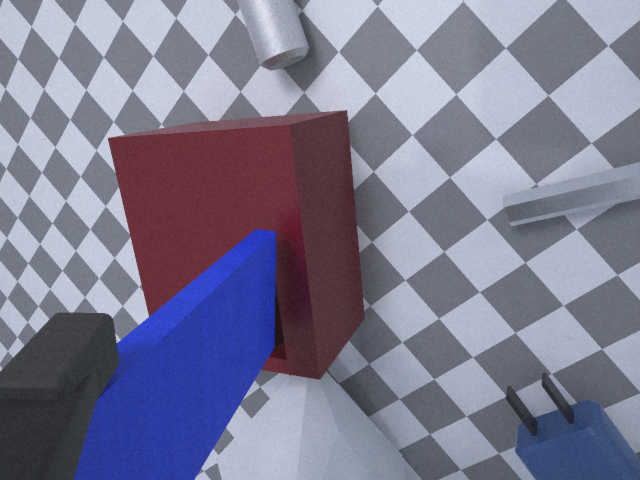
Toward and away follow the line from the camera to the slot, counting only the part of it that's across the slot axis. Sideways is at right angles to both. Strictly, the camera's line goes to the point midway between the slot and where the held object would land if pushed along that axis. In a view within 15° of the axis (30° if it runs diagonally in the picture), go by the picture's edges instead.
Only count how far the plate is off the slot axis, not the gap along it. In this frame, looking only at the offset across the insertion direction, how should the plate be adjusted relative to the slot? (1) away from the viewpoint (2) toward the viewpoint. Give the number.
1
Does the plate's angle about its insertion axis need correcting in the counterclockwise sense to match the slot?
Yes.
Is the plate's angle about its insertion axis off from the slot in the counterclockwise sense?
No.
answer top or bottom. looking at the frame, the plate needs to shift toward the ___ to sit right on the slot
bottom
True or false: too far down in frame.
False
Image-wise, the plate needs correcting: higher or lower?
Lower
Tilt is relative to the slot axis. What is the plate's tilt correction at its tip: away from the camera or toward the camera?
The tip needs 9.9° toward the camera.
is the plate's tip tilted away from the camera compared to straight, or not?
yes
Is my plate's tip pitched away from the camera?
Yes.
